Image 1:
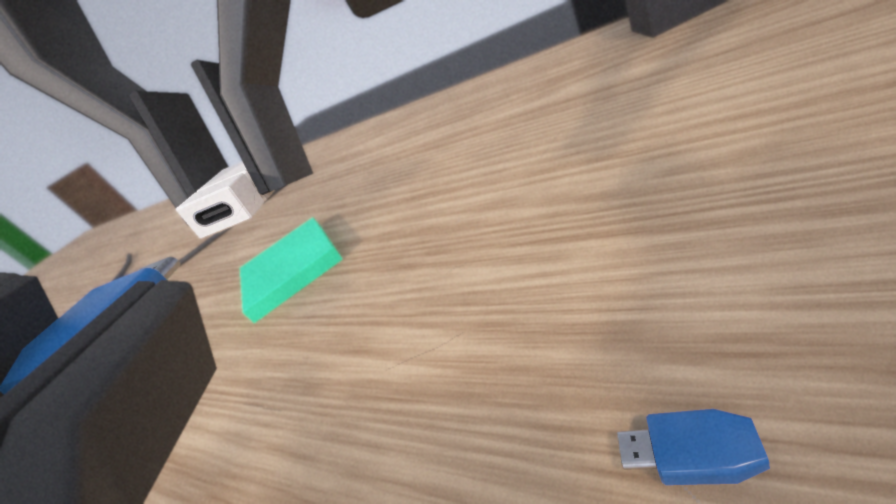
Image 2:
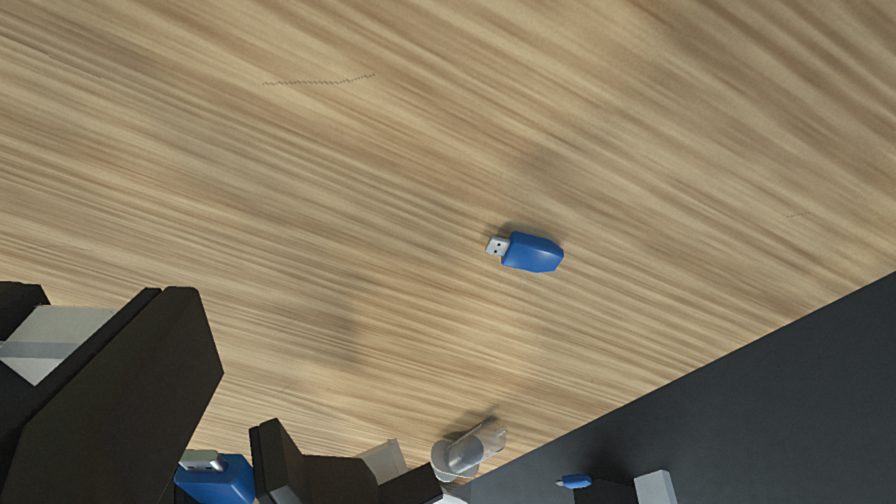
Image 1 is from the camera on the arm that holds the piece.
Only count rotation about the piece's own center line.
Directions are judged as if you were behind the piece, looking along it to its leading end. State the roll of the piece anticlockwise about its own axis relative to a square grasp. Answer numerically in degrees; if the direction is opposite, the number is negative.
25.4
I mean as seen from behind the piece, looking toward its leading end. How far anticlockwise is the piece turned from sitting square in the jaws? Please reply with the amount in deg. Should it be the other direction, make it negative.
25.4
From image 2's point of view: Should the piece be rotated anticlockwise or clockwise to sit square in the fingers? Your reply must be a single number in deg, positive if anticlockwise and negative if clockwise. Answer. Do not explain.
25.4
